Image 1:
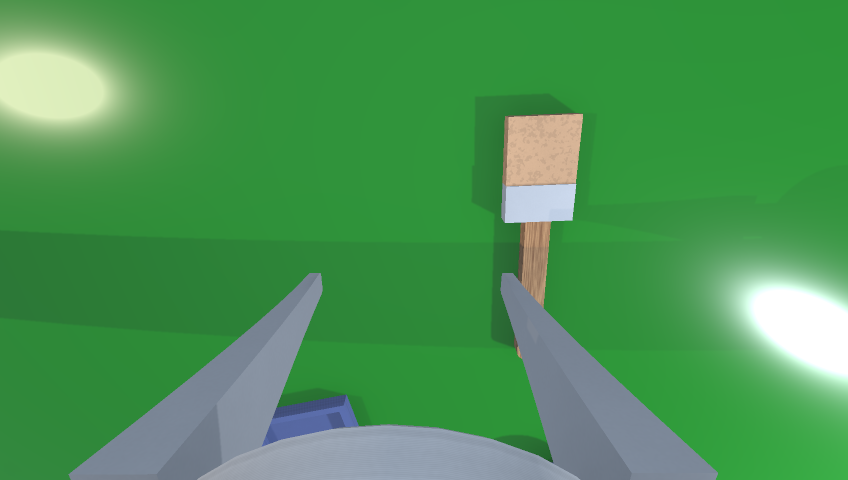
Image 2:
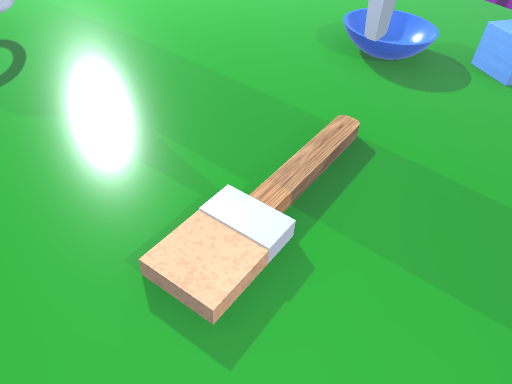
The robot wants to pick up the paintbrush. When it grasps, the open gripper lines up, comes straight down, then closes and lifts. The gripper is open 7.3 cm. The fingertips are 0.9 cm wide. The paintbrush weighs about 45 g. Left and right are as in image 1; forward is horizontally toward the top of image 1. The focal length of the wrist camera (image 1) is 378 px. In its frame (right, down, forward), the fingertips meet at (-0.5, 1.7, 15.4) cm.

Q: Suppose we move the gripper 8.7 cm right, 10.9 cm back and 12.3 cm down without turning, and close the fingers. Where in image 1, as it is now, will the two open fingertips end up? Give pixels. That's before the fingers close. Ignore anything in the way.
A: (478, 329) and (568, 329)

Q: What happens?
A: It's held firmly, and lifts cleanly.

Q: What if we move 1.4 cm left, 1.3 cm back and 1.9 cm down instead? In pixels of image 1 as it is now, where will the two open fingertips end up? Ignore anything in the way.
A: (303, 287) and (460, 287)

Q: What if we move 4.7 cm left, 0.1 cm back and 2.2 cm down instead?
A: (232, 261) and (391, 261)

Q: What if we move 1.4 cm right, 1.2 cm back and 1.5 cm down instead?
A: (362, 289) and (522, 289)

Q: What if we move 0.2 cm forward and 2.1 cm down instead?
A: (332, 256) and (492, 256)
